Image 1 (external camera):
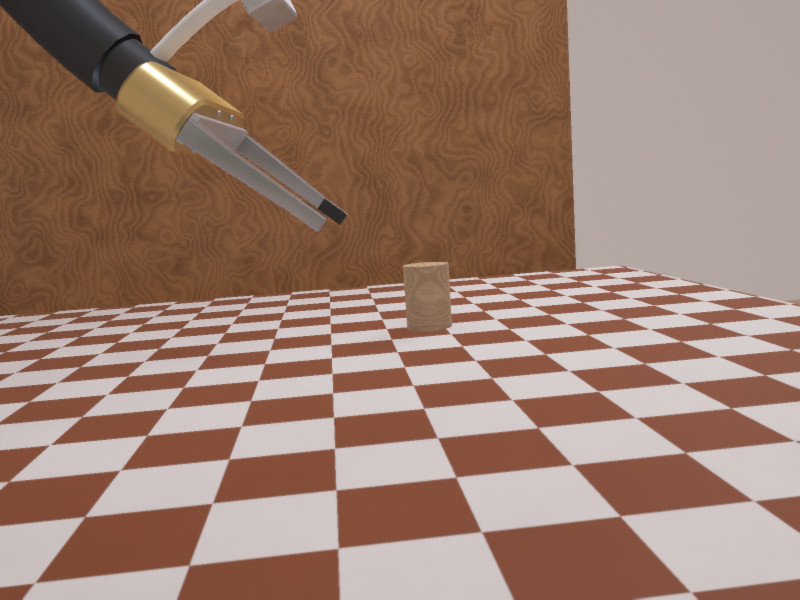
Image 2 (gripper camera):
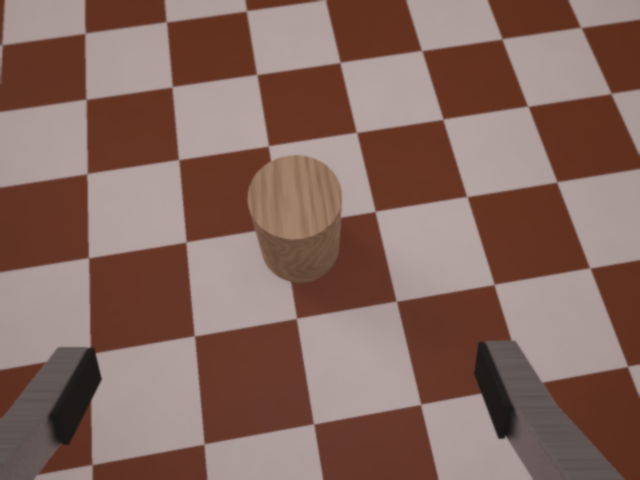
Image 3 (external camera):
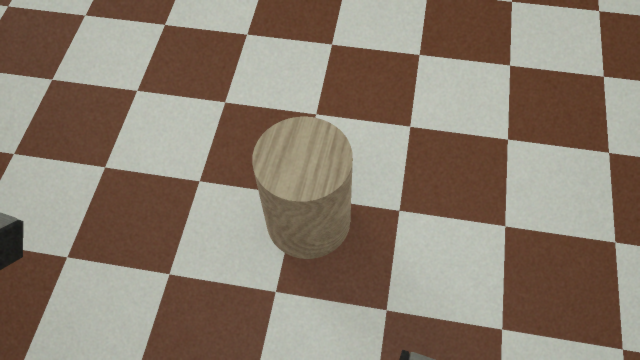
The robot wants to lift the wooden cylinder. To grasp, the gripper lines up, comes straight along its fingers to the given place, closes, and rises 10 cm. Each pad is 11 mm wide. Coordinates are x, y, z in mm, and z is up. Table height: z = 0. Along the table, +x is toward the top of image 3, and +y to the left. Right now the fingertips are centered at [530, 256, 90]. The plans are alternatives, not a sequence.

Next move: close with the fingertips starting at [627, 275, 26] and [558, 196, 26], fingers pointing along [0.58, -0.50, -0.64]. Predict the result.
It's held firmly, and lifts cleanly.

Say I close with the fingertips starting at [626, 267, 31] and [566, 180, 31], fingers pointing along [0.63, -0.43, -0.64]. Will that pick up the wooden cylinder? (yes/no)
yes

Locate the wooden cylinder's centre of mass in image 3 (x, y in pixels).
[305, 191]
